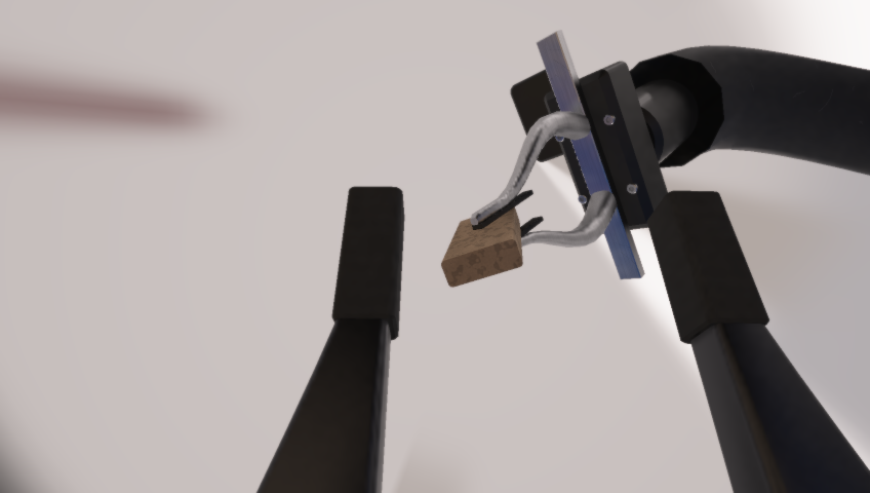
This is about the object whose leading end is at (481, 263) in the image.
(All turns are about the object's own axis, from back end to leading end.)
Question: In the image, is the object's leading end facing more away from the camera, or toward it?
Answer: toward
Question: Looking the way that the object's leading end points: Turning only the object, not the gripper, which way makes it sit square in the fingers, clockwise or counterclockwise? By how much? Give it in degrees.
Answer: clockwise, 3°
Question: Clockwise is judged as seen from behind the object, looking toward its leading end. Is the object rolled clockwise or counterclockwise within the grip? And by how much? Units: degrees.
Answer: counterclockwise, 3°
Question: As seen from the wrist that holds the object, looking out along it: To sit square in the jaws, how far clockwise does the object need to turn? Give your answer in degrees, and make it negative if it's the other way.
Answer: +3
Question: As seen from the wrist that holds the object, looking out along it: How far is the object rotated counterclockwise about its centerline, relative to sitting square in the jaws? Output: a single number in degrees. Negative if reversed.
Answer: +3
